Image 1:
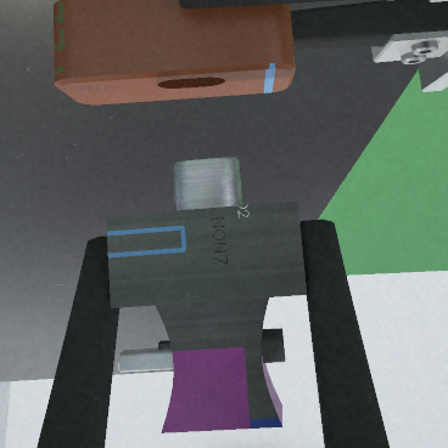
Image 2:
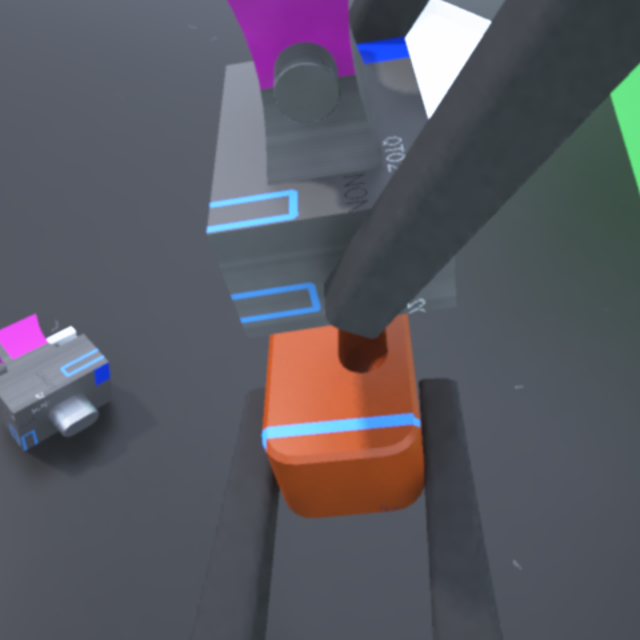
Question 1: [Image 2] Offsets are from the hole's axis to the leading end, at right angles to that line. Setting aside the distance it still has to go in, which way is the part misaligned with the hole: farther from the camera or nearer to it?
Nearer
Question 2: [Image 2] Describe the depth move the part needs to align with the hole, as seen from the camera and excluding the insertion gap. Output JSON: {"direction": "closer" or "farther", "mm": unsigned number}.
{"direction": "farther", "mm": 2}
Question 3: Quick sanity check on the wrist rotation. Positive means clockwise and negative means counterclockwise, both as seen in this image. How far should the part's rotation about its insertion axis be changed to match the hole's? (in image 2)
2.6°
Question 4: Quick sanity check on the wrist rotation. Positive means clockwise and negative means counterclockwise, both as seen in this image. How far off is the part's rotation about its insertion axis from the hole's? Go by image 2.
-2.6°
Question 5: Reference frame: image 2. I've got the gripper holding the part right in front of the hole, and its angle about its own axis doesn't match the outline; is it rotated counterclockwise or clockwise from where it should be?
It's rotated 2.6° counterclockwise from where it should be.
